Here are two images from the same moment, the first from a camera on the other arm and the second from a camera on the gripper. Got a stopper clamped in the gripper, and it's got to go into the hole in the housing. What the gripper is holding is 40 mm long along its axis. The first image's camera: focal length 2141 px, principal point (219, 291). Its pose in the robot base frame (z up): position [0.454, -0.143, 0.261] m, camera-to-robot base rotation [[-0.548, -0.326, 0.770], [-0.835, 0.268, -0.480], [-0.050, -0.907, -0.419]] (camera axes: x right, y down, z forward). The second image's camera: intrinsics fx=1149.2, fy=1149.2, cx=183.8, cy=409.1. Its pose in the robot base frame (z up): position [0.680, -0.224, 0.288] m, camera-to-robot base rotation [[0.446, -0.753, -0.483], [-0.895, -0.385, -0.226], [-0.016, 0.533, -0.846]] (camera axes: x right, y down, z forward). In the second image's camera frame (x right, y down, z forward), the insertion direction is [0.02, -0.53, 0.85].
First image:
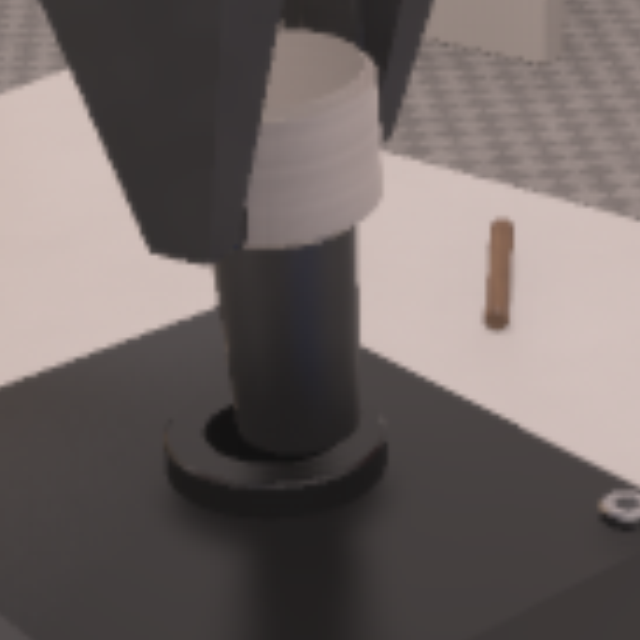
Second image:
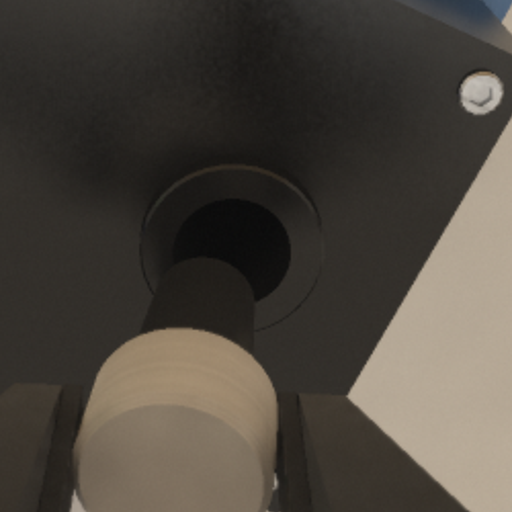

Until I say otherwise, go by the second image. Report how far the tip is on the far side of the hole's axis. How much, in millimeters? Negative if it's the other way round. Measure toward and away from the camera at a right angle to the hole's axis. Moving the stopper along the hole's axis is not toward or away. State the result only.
+5.0
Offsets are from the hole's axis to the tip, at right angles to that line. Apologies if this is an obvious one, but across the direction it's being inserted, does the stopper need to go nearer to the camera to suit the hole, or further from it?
nearer
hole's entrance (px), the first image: (274, 429)
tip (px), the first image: (299, 419)
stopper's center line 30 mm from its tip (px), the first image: (276, 162)
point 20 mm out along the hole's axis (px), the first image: (267, 260)
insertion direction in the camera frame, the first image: [0.05, 0.91, 0.42]
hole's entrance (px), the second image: (231, 254)
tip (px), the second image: (204, 303)
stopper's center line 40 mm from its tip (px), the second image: (170, 482)
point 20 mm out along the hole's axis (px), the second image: (235, 326)
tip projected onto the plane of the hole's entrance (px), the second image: (204, 289)
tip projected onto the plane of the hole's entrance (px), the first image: (300, 453)
